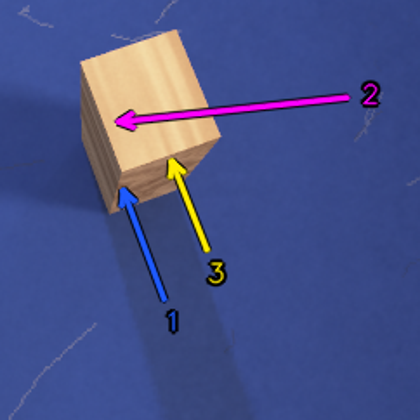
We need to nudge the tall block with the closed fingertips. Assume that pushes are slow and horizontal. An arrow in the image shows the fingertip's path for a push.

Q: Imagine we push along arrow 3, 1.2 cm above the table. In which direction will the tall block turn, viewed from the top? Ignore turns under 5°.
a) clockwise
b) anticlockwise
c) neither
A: b
